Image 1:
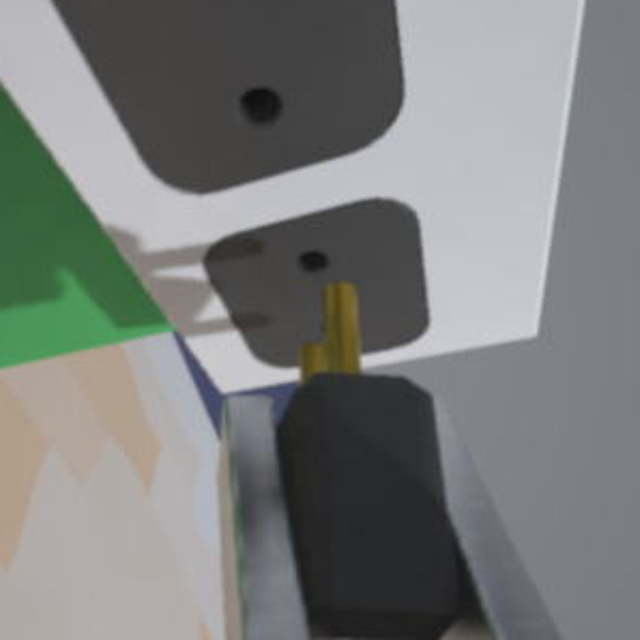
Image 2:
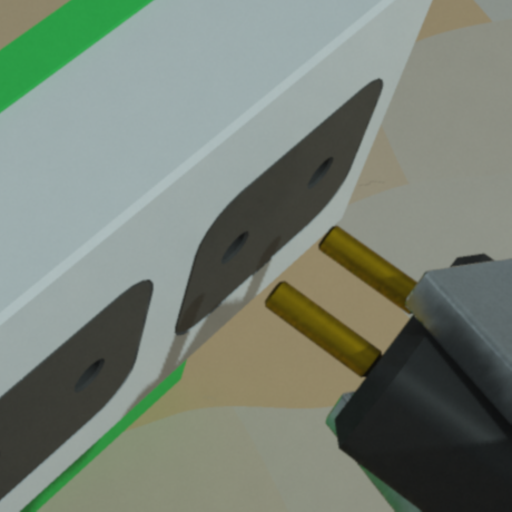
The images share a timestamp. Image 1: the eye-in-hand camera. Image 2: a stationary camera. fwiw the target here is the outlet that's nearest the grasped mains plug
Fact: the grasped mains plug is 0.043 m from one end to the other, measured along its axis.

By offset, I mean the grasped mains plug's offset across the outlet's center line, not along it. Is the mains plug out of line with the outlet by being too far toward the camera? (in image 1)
Yes
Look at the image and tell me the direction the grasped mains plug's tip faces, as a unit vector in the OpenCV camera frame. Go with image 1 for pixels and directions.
[0.05, -0.89, 0.45]
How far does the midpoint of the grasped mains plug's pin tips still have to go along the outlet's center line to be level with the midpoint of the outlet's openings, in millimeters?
7.7 mm
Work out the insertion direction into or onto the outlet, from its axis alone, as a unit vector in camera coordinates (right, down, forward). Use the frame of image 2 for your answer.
[-0.69, -0.60, 0.40]
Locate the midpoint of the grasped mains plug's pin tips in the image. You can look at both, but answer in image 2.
(299, 262)
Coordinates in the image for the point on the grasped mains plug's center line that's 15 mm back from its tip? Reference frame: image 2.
(392, 329)
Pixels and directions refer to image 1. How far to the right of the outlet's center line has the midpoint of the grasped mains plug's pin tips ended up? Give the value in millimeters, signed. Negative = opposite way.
-0.3
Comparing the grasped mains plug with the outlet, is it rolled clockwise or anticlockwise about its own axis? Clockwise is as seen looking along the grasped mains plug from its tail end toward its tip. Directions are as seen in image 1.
clockwise
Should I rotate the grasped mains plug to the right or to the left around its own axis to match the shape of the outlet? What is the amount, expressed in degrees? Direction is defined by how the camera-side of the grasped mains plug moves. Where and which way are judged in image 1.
22 deg left
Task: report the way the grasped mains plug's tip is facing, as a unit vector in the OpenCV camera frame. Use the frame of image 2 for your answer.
[-0.76, -0.59, 0.27]
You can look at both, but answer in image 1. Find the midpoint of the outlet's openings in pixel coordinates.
(323, 298)
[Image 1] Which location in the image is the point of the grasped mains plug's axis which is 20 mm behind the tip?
(330, 448)
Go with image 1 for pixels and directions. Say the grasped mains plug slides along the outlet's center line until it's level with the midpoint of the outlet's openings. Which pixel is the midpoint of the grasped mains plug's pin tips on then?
(318, 280)
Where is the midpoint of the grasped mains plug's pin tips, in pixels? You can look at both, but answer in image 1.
(324, 319)
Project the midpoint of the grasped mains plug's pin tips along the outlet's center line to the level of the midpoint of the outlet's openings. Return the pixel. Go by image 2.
(256, 228)
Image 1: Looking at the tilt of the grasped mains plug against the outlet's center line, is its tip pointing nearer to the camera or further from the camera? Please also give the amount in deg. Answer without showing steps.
7 deg nearer
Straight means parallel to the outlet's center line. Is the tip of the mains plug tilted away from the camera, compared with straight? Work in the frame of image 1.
No
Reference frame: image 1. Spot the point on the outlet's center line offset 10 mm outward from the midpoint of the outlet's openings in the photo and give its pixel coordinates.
(331, 349)
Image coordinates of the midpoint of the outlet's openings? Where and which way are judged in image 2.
(278, 209)
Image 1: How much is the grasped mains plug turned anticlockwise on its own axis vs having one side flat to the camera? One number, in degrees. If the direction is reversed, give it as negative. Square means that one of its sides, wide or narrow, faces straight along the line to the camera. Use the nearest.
-13
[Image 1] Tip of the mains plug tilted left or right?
Right
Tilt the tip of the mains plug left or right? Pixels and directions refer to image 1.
Left
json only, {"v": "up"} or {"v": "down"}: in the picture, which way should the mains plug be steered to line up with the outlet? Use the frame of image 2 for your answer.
{"v": "up"}
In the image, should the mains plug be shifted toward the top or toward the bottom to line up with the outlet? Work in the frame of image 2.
Toward the top
